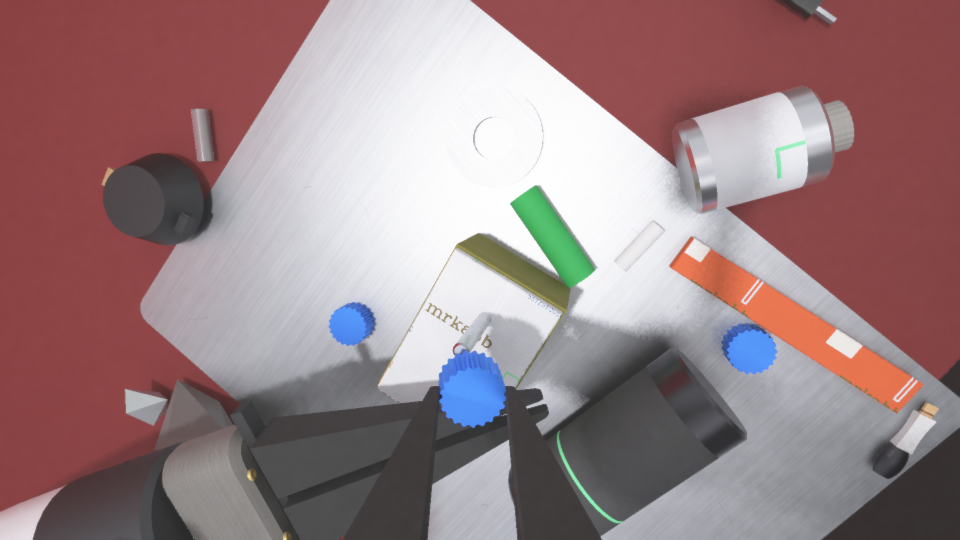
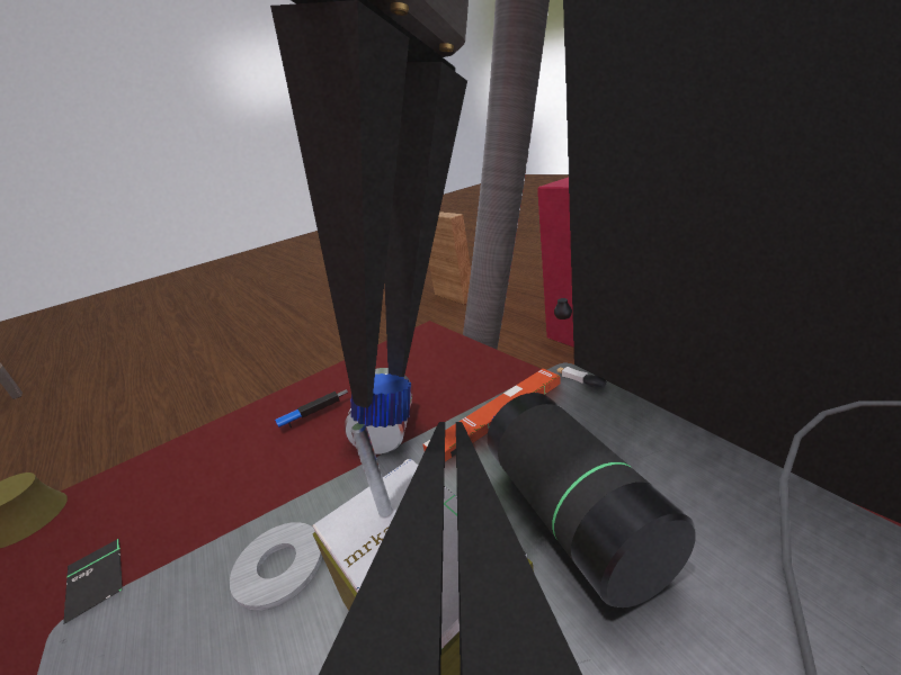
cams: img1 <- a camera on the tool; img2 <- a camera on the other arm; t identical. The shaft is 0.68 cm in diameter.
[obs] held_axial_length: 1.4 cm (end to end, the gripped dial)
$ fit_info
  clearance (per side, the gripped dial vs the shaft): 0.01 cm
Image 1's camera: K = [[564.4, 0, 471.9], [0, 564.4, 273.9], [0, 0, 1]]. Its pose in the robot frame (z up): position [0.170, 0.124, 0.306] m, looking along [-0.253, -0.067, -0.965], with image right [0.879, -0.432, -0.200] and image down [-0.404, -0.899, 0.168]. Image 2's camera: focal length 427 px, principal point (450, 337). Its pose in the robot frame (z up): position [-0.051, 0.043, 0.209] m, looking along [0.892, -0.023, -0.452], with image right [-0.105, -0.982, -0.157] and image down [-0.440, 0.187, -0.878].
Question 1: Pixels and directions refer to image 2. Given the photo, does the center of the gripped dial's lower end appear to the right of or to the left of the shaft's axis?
Right

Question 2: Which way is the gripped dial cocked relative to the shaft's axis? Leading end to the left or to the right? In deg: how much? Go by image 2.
17° left

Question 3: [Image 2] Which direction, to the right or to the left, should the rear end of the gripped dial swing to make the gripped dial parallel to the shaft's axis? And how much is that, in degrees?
17° left

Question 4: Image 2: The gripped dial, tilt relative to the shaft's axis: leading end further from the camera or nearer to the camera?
Nearer

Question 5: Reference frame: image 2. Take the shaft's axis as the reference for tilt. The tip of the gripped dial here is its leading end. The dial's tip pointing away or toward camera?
toward
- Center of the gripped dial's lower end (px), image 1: (469, 379)
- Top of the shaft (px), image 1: (460, 351)
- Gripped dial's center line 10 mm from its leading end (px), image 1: (472, 392)
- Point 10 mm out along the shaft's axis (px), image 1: (454, 359)
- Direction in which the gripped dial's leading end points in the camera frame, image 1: [-0.09, -0.30, 0.95]
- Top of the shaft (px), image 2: (357, 426)
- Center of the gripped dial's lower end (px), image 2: (380, 414)
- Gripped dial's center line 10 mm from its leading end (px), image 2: (381, 392)
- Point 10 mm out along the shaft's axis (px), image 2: (351, 407)
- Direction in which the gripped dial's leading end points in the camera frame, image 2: [-0.07, 0.97, 0.24]
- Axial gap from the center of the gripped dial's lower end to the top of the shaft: 4.0 mm
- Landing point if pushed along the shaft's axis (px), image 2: (382, 421)
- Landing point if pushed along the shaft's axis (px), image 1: (472, 375)

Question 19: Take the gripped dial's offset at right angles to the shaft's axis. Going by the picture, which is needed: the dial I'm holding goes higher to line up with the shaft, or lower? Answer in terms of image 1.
higher
